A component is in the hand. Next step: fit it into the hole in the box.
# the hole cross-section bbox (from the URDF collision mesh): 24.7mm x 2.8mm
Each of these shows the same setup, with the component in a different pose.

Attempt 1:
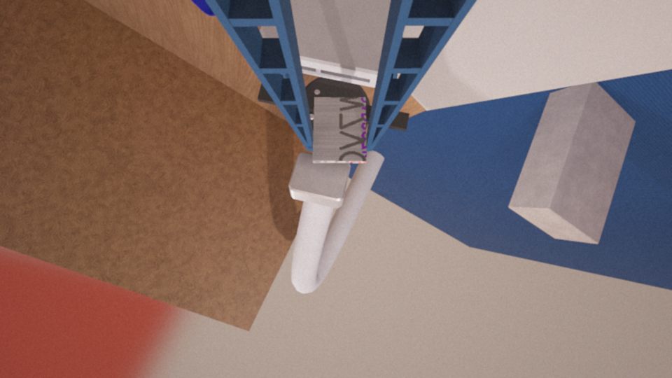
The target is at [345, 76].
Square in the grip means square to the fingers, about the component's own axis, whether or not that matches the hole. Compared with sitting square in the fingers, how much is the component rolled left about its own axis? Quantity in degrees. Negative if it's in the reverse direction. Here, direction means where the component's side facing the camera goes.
-1
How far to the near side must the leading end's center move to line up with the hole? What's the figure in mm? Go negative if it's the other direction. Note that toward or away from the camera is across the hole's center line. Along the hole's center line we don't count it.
-2.2
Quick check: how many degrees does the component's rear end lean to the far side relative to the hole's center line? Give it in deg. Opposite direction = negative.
-3
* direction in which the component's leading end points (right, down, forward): [0.01, -0.97, 0.26]

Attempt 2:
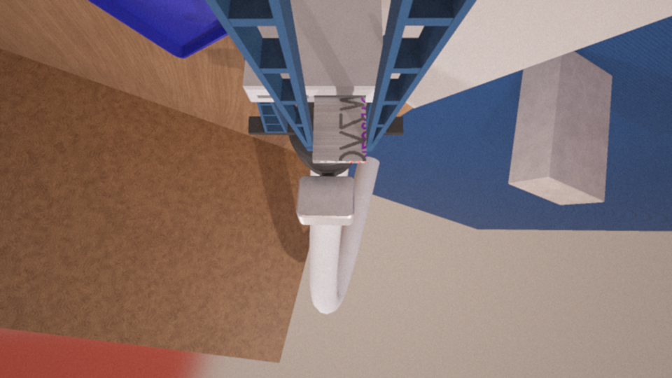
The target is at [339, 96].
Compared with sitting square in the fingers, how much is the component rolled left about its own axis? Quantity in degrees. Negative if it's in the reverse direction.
0
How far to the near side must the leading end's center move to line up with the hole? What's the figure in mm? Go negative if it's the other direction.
0.0
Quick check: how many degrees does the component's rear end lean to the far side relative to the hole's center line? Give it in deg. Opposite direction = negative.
0
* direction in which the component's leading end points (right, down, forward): [0.01, -0.97, 0.26]

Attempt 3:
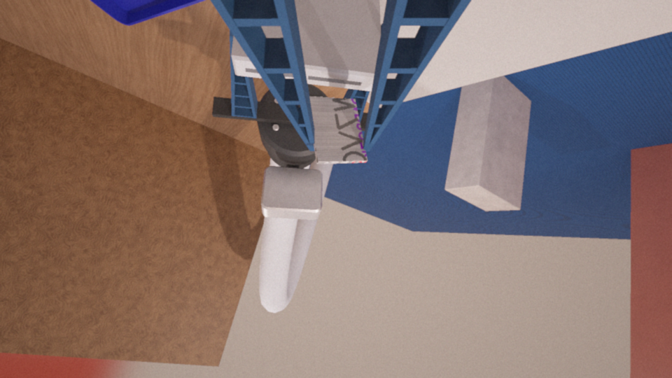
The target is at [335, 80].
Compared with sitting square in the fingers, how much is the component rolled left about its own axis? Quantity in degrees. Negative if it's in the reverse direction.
-22
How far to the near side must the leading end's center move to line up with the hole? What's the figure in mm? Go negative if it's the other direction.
6.5
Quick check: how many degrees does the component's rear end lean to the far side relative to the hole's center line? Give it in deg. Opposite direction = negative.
2
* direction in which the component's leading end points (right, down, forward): [-0.16, -0.96, 0.23]

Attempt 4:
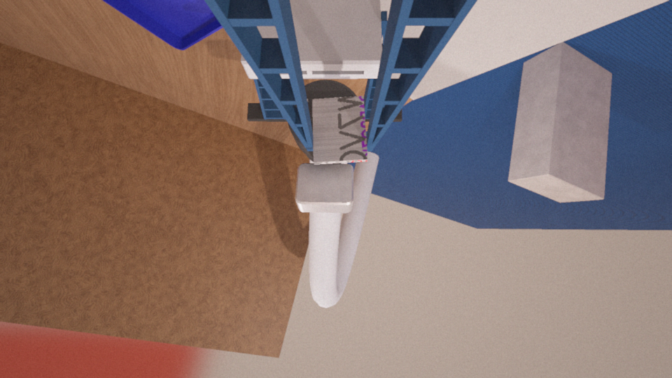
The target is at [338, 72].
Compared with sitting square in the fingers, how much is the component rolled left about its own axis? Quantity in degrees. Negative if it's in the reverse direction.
3
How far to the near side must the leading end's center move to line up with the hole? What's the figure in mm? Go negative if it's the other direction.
2.8
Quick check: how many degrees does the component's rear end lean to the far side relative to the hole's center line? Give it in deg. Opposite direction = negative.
0
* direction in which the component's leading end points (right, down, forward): [-0.04, -0.97, 0.26]

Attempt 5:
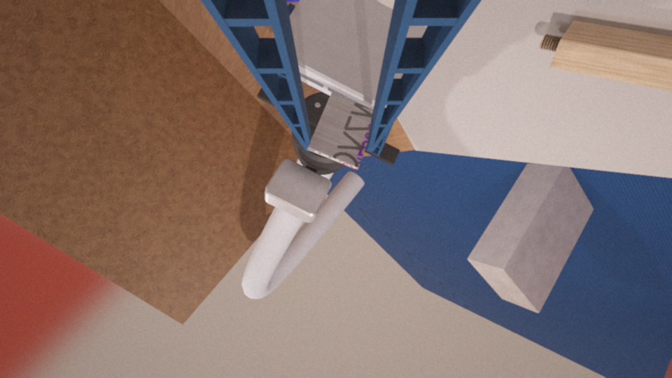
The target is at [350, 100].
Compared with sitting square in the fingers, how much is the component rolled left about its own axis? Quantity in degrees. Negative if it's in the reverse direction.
-12
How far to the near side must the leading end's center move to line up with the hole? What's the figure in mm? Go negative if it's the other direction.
-3.3
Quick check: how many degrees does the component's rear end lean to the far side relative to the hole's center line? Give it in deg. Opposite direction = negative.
-4
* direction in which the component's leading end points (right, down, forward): [0.33, -0.88, 0.35]

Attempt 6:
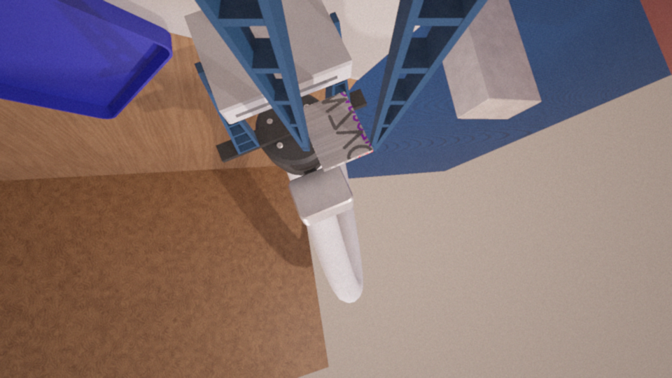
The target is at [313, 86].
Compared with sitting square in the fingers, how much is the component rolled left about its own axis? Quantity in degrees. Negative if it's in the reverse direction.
0
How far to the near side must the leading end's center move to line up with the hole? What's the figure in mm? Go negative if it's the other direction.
0.1
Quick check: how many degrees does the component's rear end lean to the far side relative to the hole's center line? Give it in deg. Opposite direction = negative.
0
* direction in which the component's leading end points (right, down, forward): [-0.40, -0.89, 0.22]

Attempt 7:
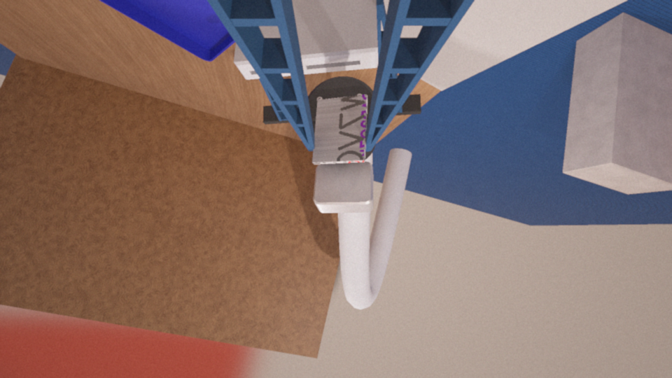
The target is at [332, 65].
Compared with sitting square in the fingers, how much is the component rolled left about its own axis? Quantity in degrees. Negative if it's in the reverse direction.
17
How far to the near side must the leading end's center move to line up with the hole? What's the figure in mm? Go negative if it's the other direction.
9.3
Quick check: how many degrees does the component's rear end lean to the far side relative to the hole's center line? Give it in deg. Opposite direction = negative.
1
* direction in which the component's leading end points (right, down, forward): [0.06, -0.97, 0.24]
